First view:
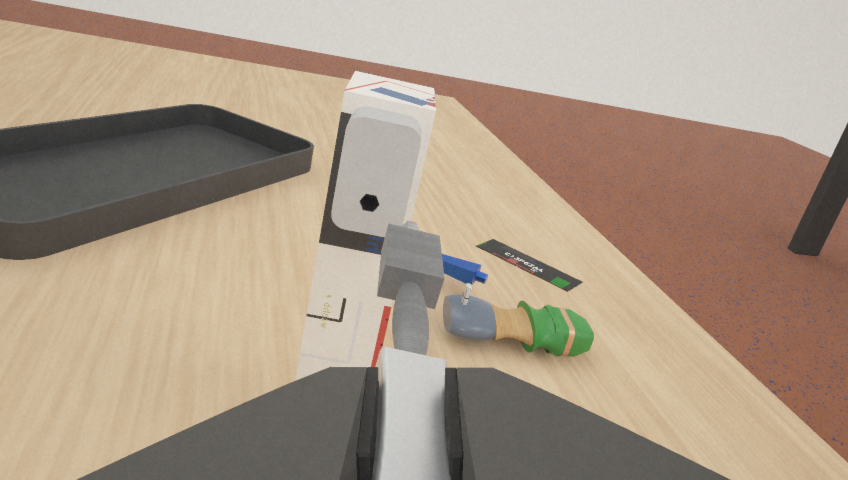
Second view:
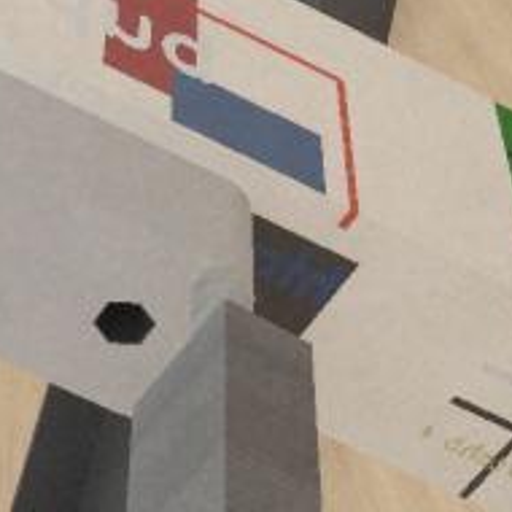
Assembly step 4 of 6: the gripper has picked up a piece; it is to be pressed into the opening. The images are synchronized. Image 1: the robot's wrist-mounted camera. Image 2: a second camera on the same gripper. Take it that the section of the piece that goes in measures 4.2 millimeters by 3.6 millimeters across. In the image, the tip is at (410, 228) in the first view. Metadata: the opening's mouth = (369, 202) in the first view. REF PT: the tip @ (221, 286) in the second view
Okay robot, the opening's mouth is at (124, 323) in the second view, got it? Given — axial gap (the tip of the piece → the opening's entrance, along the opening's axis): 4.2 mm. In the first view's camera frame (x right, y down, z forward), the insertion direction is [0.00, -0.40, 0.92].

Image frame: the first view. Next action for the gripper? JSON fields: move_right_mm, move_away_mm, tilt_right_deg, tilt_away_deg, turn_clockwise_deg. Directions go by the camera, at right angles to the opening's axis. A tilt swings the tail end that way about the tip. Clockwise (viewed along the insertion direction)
{"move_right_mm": -10.0, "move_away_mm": -3.3, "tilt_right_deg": -1, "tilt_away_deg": 1, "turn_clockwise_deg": -3}
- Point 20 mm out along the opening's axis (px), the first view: (362, 237)
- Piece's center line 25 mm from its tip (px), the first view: (410, 276)
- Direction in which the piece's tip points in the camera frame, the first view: [-0.02, -0.39, 0.92]
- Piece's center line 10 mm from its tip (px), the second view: (221, 387)
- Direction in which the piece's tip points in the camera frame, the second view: [0.07, -0.45, 0.89]
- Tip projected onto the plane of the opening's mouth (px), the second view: (221, 246)
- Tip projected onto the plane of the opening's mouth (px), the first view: (410, 221)
